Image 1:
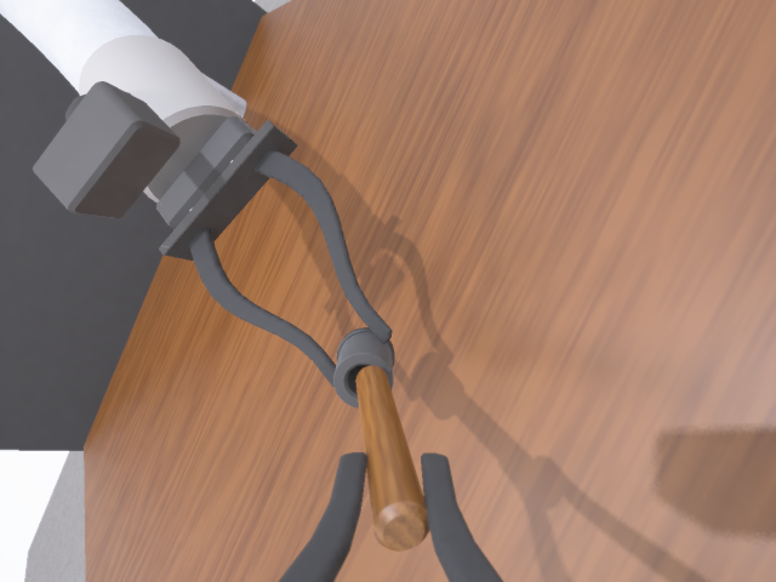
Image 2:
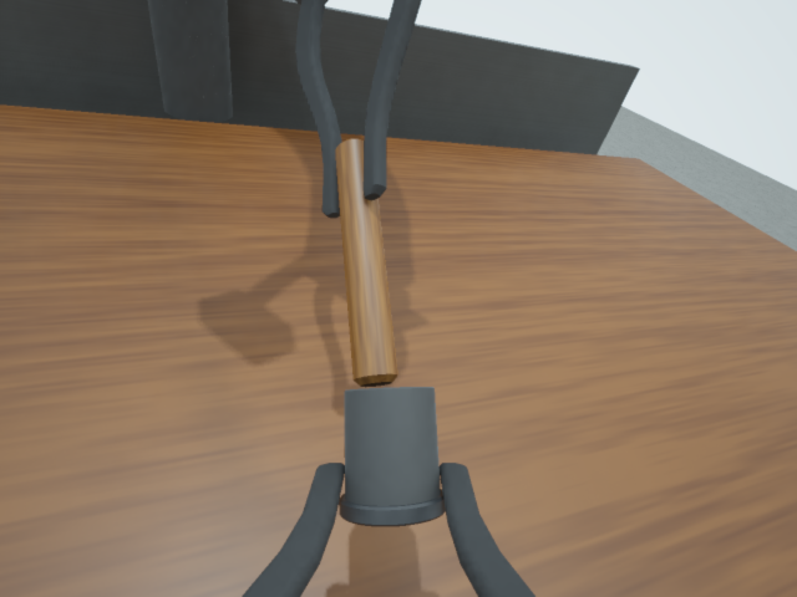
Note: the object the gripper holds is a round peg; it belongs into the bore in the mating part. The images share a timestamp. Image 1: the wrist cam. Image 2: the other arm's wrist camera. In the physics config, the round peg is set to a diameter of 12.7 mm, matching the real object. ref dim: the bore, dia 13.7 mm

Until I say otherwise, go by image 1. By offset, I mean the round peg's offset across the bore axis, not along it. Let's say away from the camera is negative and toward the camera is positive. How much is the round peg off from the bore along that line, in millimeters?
+2.1 mm

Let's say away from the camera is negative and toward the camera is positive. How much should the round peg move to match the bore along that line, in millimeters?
-2.1 mm

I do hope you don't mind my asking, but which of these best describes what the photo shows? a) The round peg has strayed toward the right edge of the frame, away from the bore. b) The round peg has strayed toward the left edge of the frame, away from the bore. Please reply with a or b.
a

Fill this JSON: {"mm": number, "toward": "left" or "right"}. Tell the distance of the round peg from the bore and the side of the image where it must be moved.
{"mm": 3.2, "toward": "left"}

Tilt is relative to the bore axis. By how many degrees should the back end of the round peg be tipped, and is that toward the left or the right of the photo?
6°, toward the left.

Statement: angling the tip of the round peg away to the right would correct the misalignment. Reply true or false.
true
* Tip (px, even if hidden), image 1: (371, 378)
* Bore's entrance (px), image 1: (363, 381)
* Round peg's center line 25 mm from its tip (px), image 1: (377, 408)
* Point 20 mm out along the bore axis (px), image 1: (361, 404)
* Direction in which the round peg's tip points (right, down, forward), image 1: [-0.13, -0.20, 0.97]
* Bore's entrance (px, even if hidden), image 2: (389, 388)
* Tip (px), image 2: (376, 384)
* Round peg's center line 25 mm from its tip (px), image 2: (368, 300)
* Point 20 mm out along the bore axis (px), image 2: (387, 317)
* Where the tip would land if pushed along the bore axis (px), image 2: (376, 389)
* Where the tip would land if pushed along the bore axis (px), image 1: (371, 377)
